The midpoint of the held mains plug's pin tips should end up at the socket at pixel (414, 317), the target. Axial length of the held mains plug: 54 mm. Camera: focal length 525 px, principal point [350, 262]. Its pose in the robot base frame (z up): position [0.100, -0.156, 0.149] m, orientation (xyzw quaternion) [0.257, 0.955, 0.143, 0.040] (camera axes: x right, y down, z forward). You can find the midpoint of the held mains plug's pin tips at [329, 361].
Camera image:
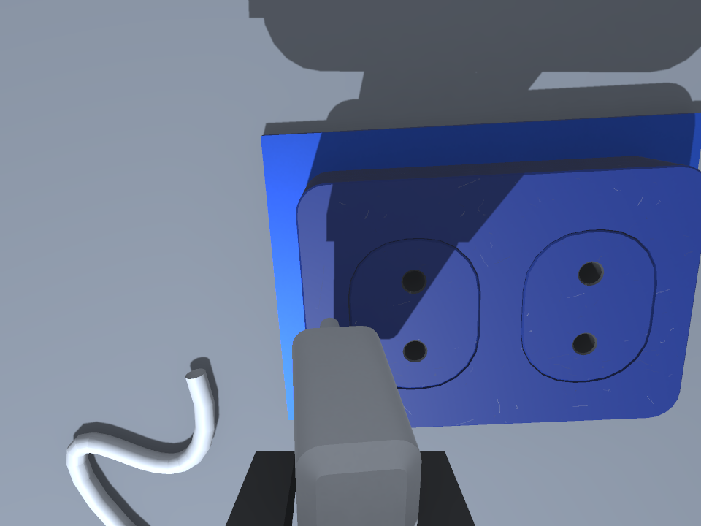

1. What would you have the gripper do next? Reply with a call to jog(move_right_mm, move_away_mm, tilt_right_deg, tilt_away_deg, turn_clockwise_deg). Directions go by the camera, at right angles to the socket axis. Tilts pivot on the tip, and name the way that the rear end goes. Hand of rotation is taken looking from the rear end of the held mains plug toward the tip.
jog(21.5, -4.3, -7, -3, -3)
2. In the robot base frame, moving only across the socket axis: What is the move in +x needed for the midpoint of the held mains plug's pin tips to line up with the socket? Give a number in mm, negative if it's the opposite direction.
-21.3
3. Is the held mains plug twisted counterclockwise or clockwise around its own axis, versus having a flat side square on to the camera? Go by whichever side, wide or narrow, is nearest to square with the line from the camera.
clockwise
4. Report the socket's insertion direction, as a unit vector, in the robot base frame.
[0.00, 0.00, -1.00]
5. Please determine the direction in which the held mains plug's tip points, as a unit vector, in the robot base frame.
[0.08, -0.10, -0.99]
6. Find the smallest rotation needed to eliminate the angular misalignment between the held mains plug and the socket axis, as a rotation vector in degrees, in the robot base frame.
[6, 5, 0]
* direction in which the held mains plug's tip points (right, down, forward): [-0.12, -0.34, 0.93]
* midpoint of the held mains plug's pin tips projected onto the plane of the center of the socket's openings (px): [331, 339]
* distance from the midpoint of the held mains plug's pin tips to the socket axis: 21.9 mm
